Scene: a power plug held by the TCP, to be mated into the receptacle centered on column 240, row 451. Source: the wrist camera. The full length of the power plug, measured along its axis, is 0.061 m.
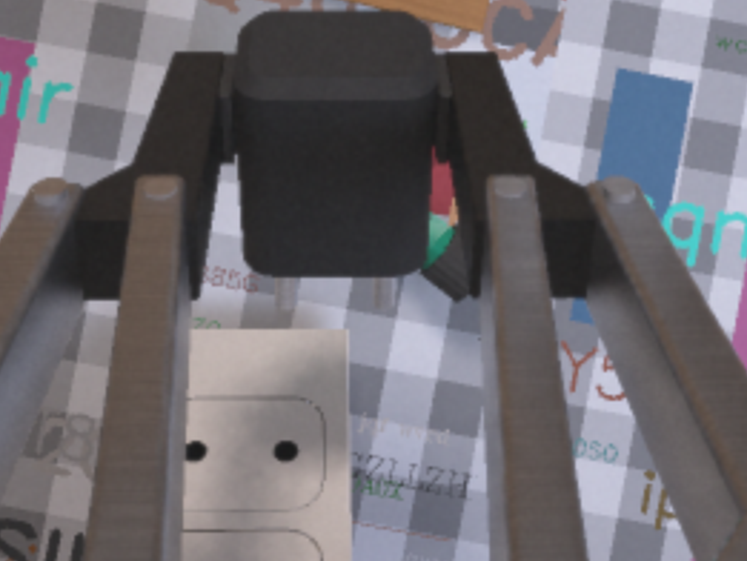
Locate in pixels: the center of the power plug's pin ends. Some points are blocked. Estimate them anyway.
(335, 303)
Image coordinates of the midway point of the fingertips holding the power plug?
(335, 85)
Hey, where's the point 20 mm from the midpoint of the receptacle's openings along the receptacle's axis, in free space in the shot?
(236, 385)
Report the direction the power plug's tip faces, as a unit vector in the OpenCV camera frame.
[0.00, 0.86, 0.50]
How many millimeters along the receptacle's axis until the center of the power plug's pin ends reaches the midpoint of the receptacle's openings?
37.7 mm
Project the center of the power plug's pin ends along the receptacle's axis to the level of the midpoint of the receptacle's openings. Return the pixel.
(335, 432)
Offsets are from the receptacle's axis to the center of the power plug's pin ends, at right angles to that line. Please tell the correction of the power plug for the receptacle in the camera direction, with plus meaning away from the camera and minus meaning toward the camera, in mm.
-3.3 mm
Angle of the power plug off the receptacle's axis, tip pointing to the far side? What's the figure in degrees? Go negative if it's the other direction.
0
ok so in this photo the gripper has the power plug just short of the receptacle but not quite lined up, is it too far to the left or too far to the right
too far to the right
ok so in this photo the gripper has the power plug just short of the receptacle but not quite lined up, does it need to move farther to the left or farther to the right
farther to the left
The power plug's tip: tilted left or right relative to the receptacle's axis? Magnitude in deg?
0°
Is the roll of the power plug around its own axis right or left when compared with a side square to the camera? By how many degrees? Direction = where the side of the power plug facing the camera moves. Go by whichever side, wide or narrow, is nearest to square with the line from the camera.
0°
